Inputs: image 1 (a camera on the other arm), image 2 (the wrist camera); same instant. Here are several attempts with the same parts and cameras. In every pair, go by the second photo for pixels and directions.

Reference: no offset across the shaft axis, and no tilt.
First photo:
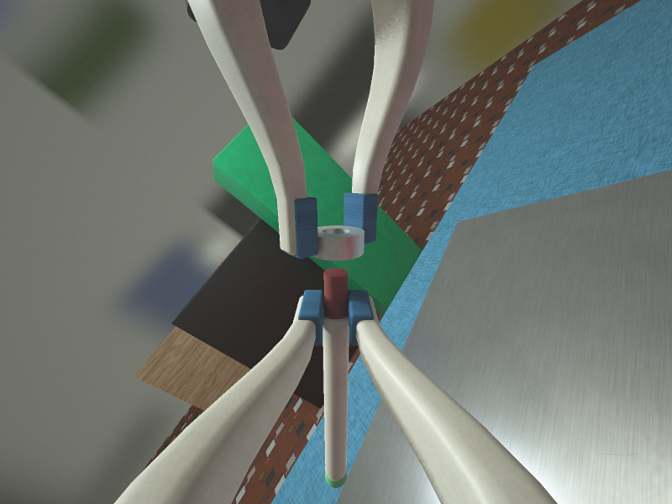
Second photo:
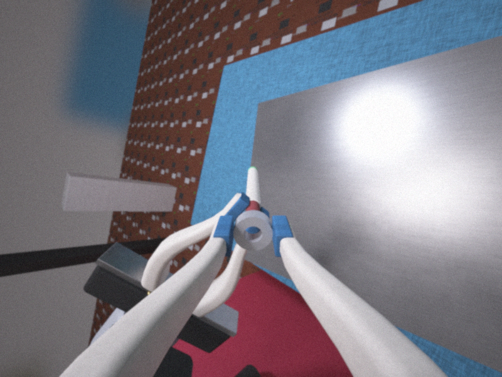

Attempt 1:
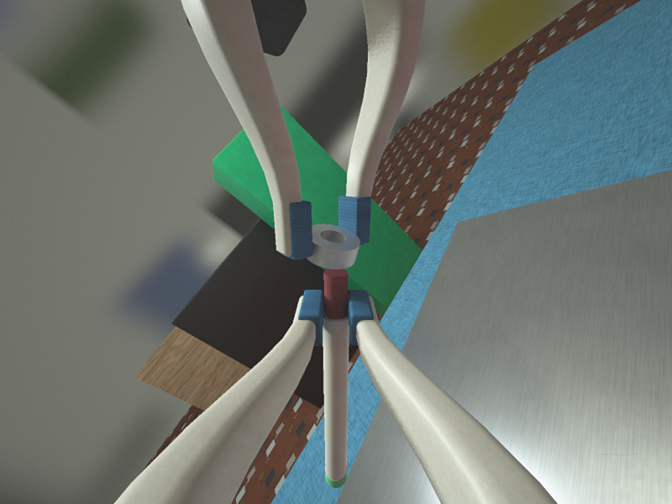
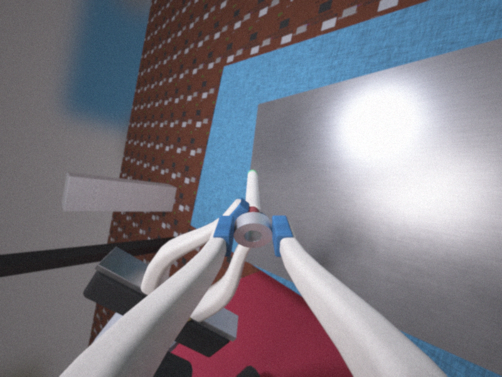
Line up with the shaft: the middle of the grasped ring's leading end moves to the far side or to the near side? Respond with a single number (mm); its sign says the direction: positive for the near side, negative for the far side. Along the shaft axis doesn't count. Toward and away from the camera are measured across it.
-4.4
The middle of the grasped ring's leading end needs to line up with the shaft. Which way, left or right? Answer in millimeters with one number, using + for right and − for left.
-0.2
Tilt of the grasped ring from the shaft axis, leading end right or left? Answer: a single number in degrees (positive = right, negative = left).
-1
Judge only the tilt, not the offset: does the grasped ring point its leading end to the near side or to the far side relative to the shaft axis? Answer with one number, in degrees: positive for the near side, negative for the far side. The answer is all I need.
18
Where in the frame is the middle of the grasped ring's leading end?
[252, 224]
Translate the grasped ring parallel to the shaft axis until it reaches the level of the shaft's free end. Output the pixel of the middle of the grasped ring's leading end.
[252, 219]
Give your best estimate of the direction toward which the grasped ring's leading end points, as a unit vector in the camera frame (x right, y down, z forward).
[-0.02, -0.61, 0.79]

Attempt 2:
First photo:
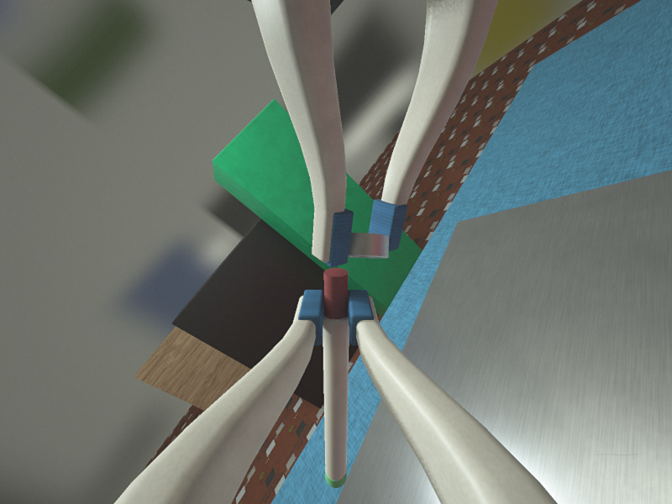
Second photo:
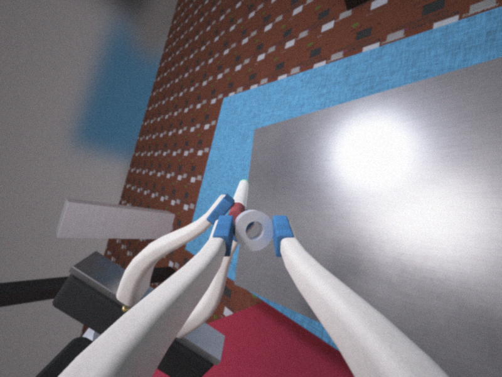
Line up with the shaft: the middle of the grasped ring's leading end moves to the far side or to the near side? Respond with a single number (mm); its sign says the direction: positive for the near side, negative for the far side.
2.6
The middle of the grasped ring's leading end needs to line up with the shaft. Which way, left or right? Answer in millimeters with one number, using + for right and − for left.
-9.5
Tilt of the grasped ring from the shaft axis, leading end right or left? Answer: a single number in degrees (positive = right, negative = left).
-13
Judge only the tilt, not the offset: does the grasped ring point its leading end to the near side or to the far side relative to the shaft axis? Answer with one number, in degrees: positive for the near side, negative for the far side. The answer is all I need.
-16
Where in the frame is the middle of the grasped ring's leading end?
[251, 228]
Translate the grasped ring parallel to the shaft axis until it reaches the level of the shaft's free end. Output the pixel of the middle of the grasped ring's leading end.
[251, 224]
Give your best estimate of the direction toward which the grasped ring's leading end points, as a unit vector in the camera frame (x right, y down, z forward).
[-0.24, 0.04, 0.97]

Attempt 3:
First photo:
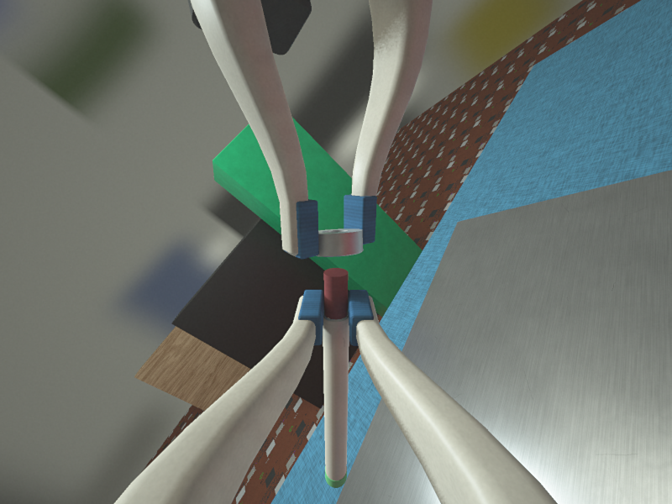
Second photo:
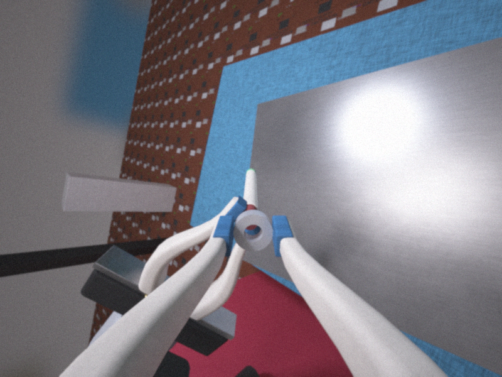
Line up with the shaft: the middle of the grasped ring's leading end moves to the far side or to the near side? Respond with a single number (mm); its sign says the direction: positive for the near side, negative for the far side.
-2.0
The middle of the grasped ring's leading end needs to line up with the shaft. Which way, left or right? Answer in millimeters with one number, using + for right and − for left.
-1.7
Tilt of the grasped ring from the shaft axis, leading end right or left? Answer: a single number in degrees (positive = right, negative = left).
-2
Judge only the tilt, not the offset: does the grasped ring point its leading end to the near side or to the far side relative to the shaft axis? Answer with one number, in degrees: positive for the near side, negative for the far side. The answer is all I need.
-8
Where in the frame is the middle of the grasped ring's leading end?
[252, 227]
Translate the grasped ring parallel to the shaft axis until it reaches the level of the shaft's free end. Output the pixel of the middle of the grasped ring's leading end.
[252, 220]
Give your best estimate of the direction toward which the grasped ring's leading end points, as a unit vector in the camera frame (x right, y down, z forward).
[-0.04, -0.21, 0.98]

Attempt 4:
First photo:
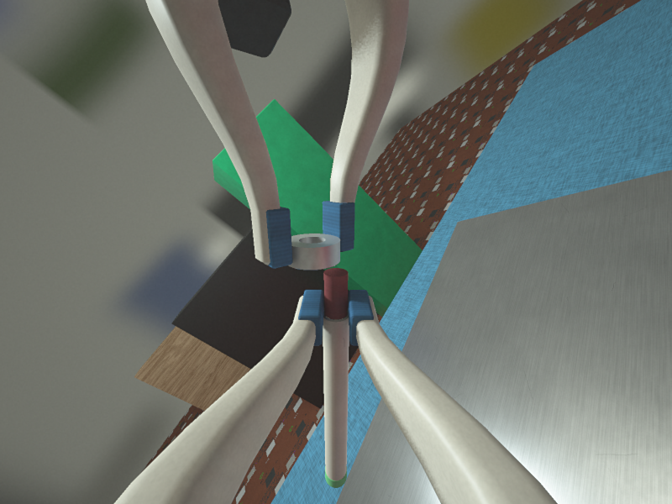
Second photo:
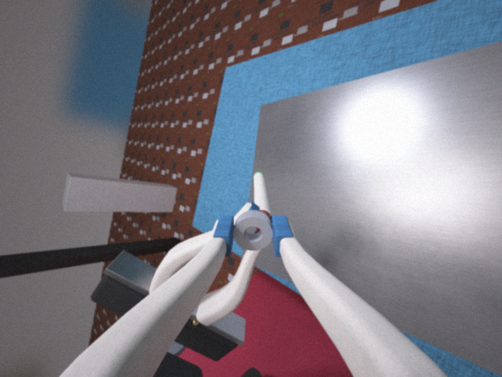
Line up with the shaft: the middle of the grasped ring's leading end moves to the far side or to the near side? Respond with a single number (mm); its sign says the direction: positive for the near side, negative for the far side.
-5.8
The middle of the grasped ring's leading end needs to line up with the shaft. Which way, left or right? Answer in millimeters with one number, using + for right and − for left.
6.3
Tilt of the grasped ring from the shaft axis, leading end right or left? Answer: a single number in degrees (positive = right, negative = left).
0
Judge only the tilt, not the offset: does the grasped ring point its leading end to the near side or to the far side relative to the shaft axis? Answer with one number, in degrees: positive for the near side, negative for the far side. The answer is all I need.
0
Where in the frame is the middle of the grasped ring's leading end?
[253, 226]
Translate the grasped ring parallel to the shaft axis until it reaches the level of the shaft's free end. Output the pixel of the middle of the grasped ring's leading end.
[253, 222]
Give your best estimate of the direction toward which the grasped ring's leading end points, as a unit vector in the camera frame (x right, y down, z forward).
[0.01, -0.34, 0.94]
